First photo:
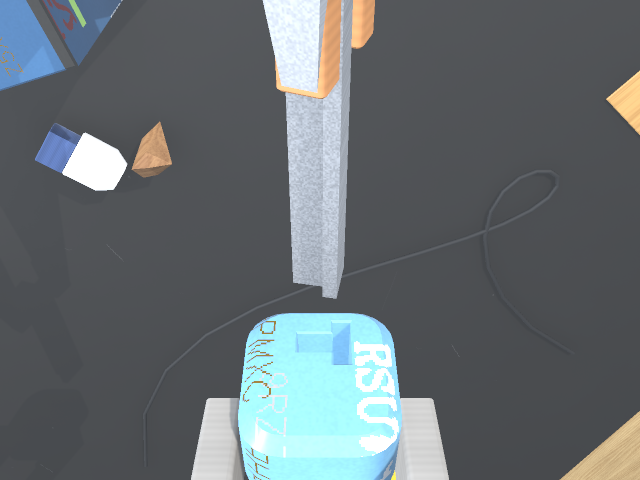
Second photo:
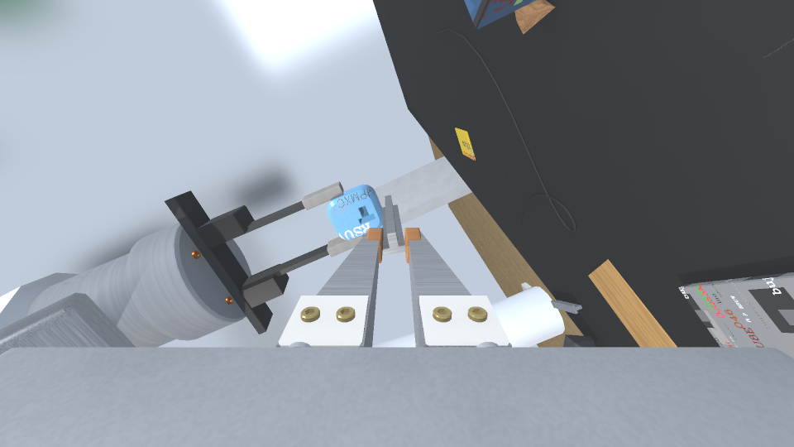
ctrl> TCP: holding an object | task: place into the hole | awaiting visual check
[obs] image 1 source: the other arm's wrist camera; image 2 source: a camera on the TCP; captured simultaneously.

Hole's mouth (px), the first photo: (324, 341)
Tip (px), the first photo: (317, 279)
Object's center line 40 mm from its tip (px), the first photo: (316, 103)
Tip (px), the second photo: (389, 203)
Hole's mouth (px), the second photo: (365, 214)
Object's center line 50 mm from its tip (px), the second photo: (392, 234)
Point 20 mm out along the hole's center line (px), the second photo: (363, 225)
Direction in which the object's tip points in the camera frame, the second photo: [-0.04, -0.37, 0.93]
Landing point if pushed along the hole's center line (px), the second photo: (389, 202)
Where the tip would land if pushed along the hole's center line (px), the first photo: (317, 279)

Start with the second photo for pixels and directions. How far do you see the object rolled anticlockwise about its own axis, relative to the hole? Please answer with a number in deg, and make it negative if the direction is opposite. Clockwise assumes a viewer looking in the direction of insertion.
-11

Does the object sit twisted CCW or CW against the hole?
It sits twisted 11° CW.

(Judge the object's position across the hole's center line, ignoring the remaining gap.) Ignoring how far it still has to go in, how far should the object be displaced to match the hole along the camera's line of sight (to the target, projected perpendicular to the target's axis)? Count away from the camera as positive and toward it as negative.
+7.9 mm

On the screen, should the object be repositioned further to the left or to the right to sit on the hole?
It should be repositioned further to the left.

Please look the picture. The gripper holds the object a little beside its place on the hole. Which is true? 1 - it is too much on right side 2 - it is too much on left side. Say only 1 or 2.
1
